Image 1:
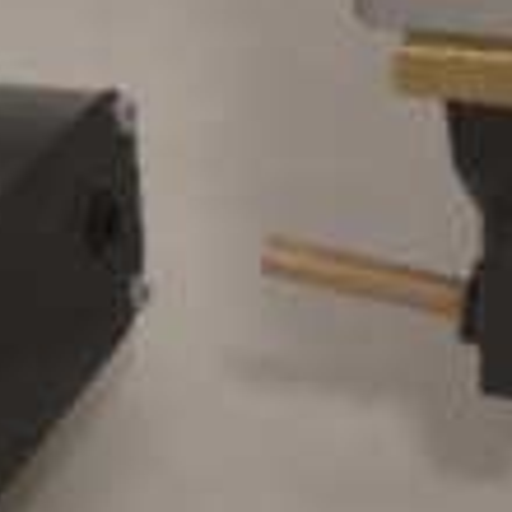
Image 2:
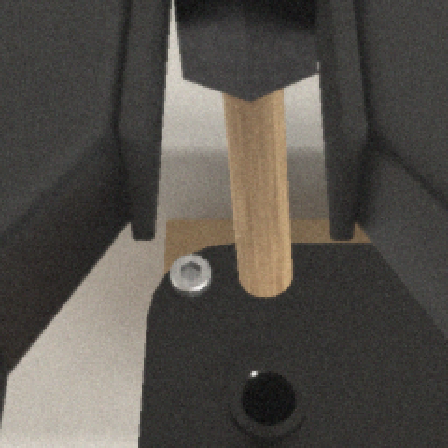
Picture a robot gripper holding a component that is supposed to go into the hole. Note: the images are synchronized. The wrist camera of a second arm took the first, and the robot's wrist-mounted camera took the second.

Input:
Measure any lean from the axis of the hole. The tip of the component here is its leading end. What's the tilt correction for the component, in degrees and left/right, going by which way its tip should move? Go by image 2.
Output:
4° left

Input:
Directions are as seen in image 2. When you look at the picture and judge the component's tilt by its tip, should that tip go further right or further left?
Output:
The tip should go further left.

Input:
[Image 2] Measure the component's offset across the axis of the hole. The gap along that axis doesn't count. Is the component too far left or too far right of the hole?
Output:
left

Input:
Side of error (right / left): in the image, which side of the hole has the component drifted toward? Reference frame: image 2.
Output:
Left

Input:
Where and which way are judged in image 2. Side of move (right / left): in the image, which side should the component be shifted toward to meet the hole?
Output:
Right

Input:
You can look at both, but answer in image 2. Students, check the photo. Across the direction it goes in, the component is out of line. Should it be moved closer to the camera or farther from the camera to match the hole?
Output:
Closer

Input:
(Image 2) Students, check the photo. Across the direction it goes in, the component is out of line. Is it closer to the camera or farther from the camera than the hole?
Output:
Farther

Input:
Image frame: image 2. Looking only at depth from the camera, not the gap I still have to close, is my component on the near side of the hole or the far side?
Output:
It's on the far side.

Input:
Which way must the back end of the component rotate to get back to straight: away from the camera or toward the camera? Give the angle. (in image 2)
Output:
Toward the camera, 10°
